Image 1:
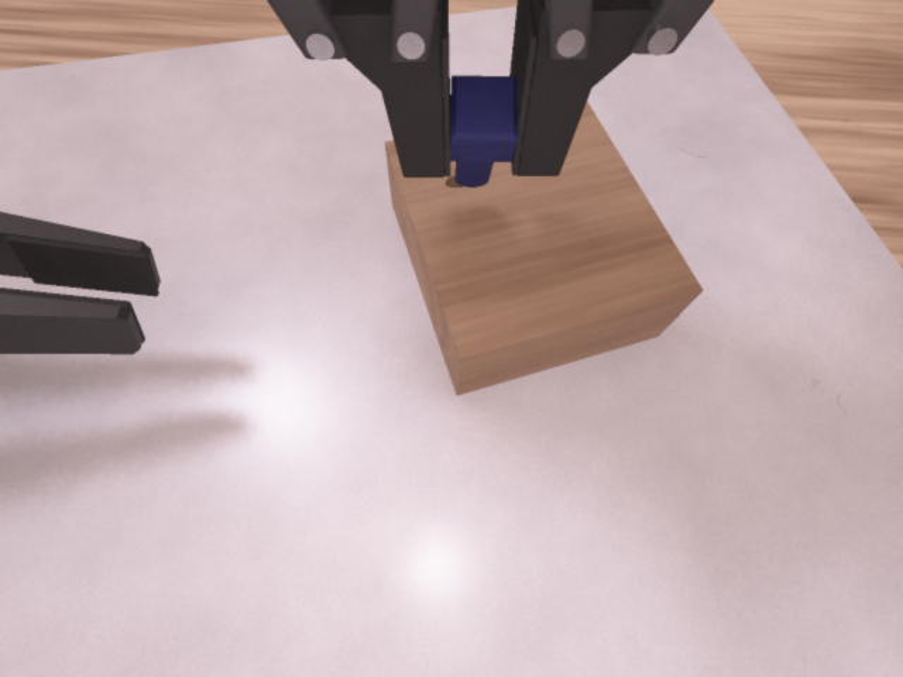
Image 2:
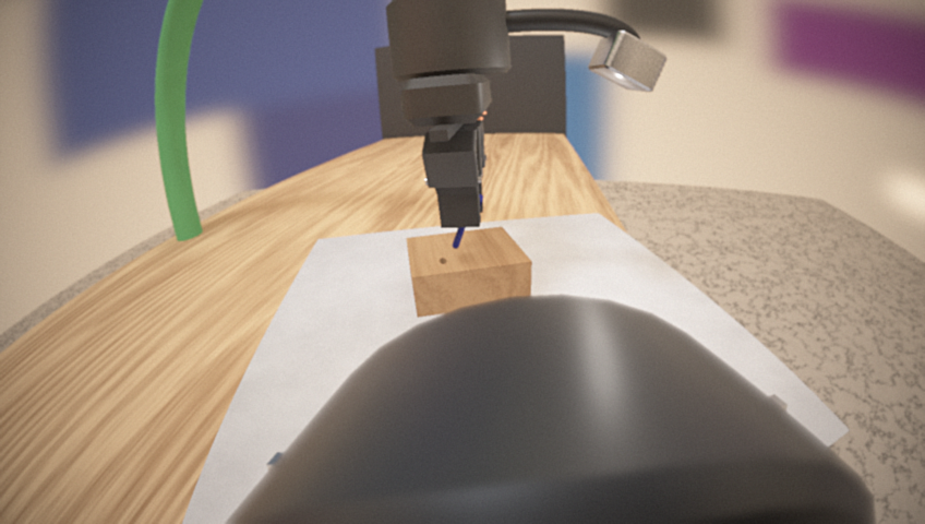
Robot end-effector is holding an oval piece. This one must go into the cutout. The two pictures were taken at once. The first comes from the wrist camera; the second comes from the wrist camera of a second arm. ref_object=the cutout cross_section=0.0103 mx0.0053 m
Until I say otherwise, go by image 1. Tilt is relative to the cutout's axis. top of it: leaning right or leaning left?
right
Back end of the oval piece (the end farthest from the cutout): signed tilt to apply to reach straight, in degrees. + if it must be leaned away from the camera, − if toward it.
21°
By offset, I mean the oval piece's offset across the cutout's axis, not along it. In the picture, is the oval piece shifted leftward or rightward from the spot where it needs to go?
It's shifted rightward.
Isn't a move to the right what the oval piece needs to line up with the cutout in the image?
No
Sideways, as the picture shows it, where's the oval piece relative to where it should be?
Too far right
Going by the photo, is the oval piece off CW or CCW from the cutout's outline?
It's off 17° CW.
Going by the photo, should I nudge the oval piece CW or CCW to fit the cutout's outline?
Nudge it 17° CCW.
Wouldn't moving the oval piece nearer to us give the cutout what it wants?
No
